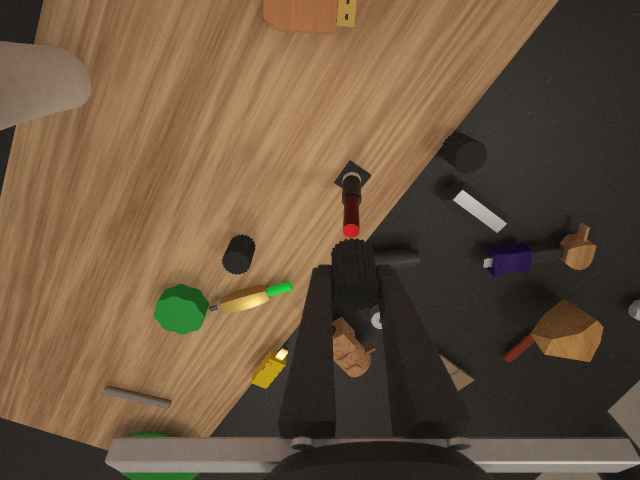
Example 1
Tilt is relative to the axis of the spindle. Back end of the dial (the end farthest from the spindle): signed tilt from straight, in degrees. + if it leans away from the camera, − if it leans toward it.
9°
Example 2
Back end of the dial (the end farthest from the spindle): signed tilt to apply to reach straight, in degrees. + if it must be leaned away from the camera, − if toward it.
-9°
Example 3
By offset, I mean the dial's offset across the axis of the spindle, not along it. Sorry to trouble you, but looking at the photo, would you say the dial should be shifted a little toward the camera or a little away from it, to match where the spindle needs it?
away
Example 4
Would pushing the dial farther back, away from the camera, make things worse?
No
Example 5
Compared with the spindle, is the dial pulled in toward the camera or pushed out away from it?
Pulled in
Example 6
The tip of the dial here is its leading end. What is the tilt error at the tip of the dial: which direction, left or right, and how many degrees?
Left, 4°
